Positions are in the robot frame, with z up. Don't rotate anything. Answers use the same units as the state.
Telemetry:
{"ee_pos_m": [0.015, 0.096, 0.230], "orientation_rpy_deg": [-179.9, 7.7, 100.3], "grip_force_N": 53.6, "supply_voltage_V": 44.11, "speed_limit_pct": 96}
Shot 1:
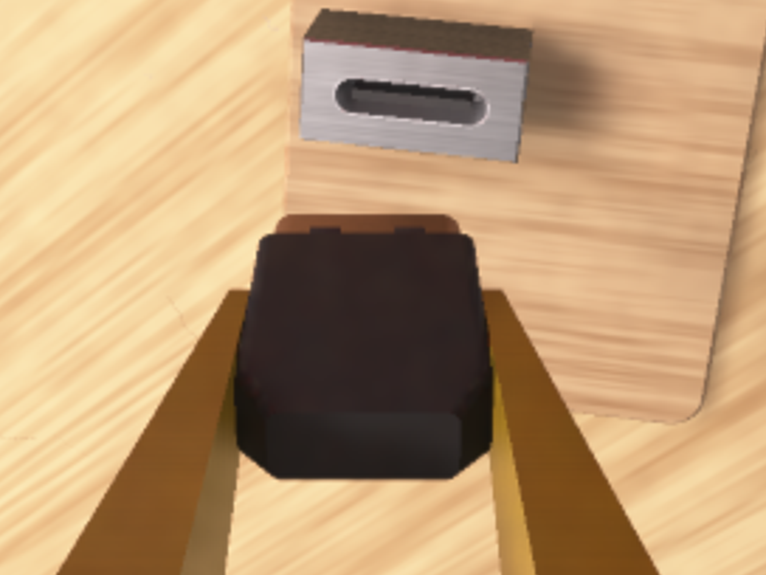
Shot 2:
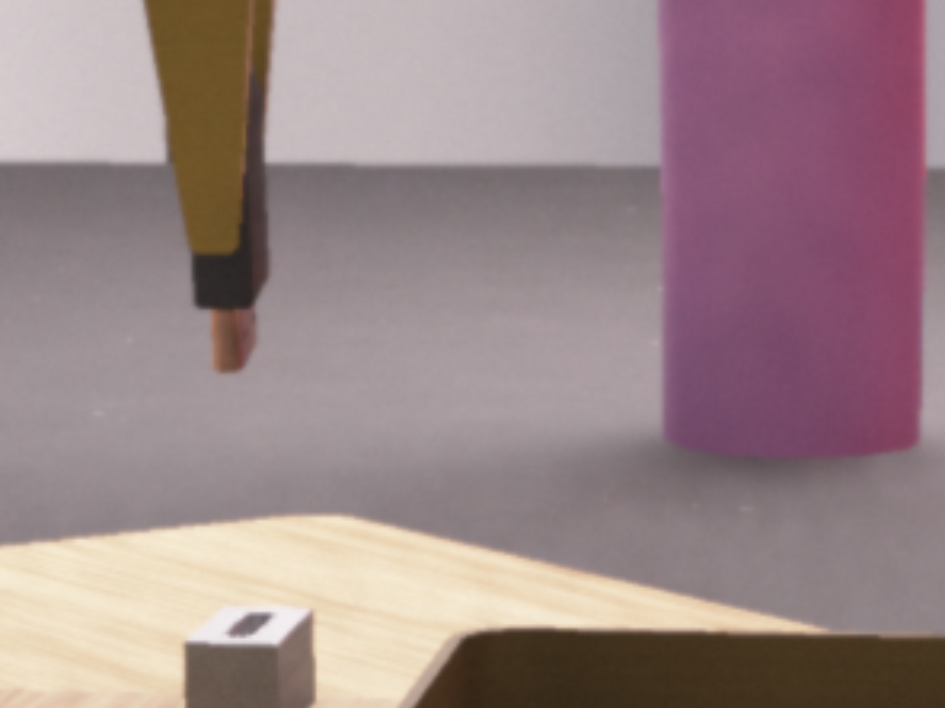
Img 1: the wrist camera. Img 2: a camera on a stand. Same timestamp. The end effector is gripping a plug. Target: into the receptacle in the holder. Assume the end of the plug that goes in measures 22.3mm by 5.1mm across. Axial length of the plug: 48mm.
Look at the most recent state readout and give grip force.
53.6 N
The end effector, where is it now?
[0.015, 0.096, 0.230]
